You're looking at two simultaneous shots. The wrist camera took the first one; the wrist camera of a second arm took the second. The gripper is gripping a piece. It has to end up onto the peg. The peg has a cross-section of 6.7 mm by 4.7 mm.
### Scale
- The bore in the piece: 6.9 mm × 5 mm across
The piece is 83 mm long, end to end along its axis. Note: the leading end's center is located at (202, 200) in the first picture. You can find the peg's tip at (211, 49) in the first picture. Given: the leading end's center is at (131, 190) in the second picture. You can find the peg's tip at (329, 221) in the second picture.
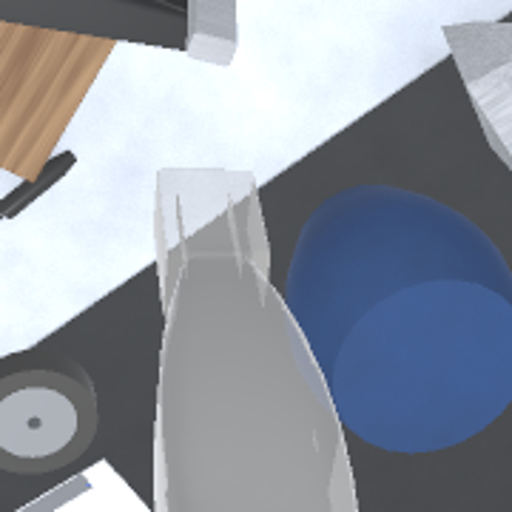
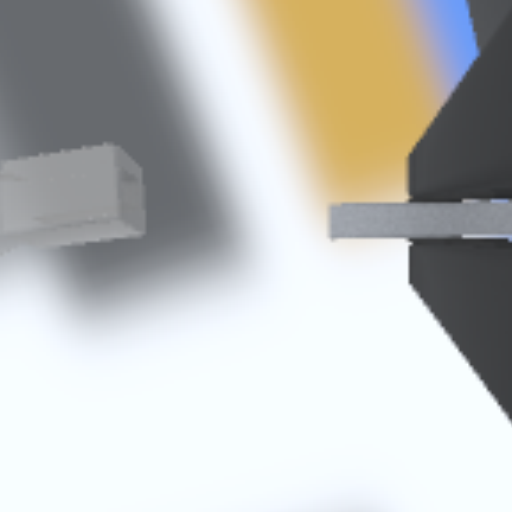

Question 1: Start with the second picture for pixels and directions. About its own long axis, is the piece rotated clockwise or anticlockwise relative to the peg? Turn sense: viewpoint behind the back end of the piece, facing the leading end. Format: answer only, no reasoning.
anticlockwise
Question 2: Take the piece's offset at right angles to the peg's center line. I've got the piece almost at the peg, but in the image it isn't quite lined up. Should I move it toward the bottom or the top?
bottom
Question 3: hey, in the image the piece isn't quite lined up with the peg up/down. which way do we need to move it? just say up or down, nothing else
down
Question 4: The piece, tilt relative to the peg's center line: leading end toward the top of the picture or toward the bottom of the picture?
up
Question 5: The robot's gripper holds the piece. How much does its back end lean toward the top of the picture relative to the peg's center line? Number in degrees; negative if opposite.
-6
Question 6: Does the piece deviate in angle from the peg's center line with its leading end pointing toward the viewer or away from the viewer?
toward
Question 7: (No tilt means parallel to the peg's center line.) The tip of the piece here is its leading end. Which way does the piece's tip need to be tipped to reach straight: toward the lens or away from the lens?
Away from the lens, by 5°.
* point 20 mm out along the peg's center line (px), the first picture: (211, 137)
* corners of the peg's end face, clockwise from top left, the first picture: (194, 31), (238, 42), (229, 68), (185, 56)
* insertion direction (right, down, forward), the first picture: [-0.07, -0.70, 0.71]
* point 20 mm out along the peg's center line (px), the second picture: (183, 224)
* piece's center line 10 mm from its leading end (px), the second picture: (65, 200)
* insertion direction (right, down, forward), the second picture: [1.00, -0.02, -0.09]
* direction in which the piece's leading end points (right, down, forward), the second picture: [0.98, -0.12, -0.18]
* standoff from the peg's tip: 27.4 mm
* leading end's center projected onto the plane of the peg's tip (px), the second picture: (328, 185)
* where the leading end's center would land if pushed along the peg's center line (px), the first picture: (203, 75)
